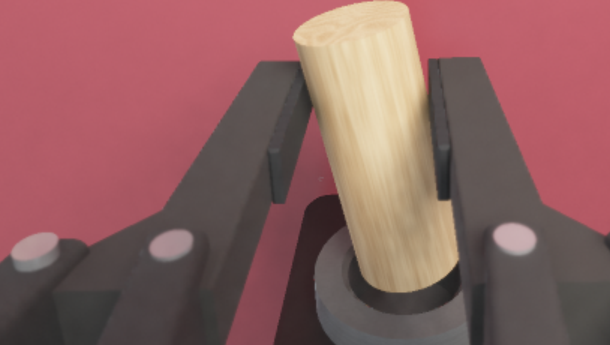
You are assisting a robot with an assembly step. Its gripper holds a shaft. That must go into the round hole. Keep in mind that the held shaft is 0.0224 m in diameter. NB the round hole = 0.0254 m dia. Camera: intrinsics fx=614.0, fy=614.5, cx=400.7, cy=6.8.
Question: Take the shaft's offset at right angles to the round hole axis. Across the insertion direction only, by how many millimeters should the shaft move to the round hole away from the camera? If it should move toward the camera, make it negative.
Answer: +1.1 mm
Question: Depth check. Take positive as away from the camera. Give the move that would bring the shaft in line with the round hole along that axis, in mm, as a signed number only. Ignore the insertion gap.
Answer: +1.1
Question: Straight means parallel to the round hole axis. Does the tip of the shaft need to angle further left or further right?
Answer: Further left
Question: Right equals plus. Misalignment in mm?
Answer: 1.1 mm
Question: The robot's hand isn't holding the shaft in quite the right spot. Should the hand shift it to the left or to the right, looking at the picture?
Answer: It should shift it to the left.
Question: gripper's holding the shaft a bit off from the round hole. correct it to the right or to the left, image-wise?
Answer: to the left
